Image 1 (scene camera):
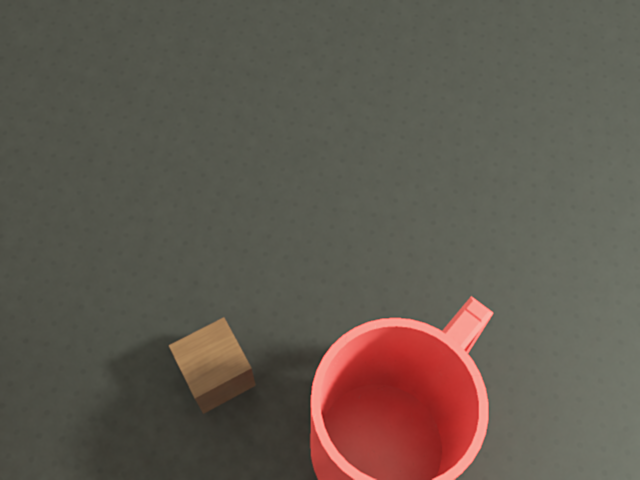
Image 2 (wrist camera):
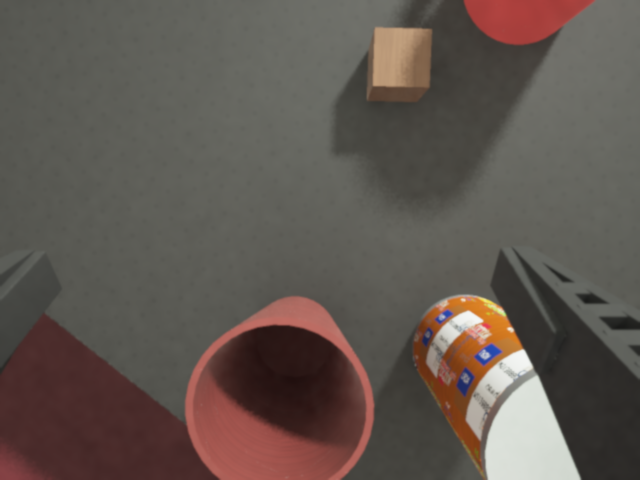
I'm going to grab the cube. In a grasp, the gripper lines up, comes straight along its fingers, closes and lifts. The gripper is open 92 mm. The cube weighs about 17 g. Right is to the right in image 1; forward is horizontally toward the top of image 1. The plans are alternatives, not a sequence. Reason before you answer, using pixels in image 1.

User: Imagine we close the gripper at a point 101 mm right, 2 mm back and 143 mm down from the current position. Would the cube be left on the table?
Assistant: Open fingertips: (150, 290) and (236, 446)
Their height above the table: 35 mm
Way in: clear.
Between the pads: nothing. They close 2 mm short of it.
Answer: Yes.

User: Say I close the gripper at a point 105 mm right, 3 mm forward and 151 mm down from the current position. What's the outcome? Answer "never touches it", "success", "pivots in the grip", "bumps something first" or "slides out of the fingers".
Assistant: Open fingertips: (162, 288) and (246, 439)
Their height above the table: 26 mm
Way in: clear.
The fingers overlap it by 8 mm from their tips.
Width at the pads: 30 mm
Once gripped, the pads press on it head-on.
Weight: about 17 g
Center of mass: (213, 366)
The pads can hold that.
Answer: success
